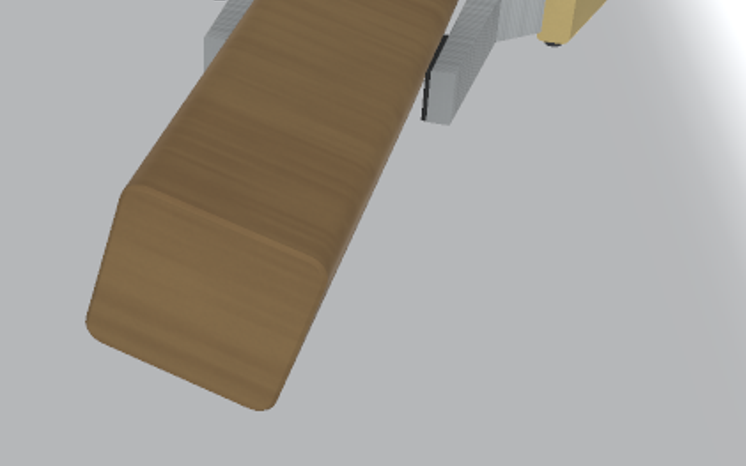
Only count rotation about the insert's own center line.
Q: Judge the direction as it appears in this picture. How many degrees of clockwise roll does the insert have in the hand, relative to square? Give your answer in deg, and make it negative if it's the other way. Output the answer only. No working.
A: 16
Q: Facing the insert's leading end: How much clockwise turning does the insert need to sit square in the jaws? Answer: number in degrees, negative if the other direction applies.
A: -16
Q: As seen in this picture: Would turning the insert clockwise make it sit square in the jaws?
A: No
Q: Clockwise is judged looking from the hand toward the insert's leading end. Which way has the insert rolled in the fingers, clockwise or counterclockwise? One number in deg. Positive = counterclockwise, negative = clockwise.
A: 16
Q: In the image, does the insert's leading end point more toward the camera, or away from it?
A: Toward
